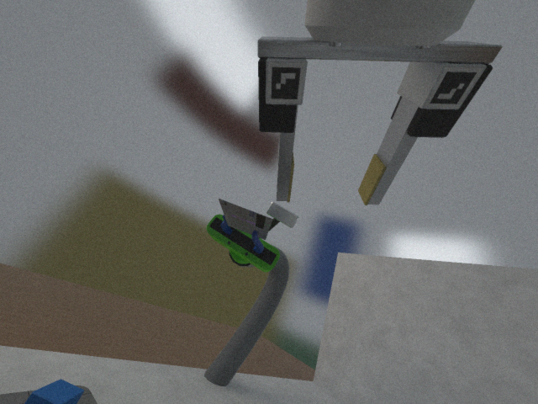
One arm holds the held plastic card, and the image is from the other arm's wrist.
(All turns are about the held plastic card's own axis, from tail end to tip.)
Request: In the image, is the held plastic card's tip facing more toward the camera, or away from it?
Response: toward
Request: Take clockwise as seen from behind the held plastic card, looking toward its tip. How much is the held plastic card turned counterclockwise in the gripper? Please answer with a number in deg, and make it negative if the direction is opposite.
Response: -11
